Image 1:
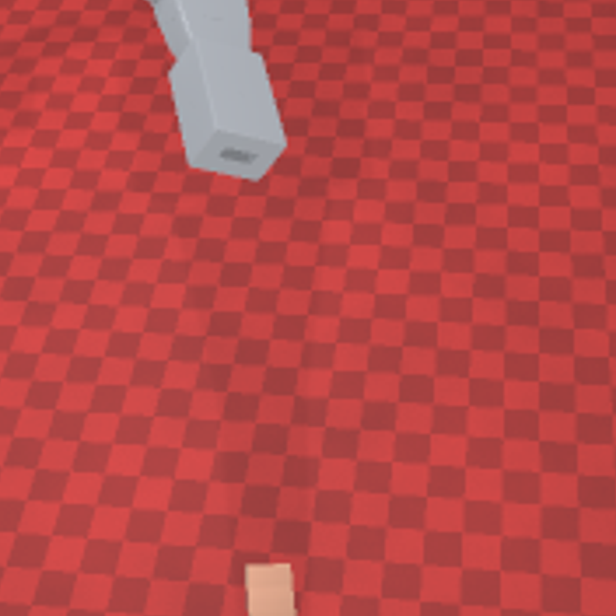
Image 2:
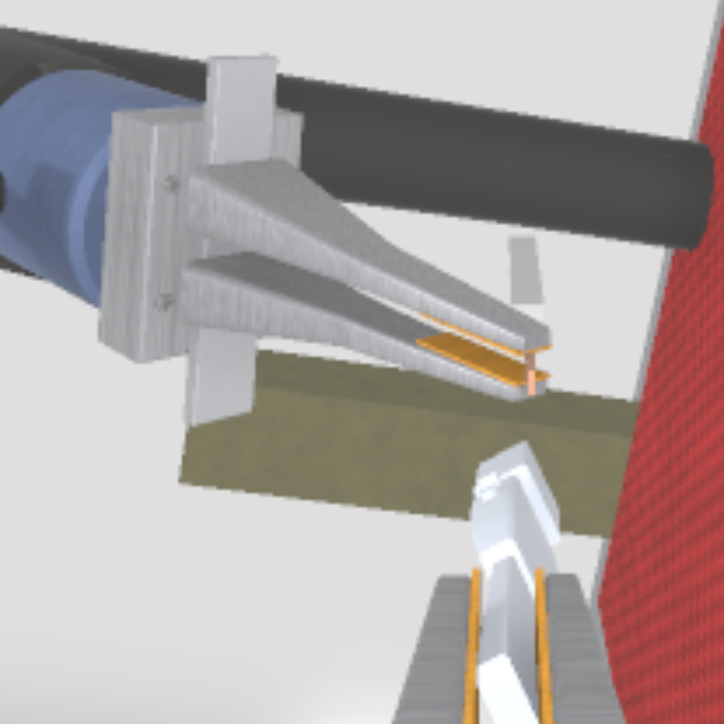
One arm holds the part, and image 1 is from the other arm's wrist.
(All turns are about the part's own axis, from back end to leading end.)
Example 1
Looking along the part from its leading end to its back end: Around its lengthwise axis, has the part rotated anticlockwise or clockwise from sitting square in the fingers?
Clockwise

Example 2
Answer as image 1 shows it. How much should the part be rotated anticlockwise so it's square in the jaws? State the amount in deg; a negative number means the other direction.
26
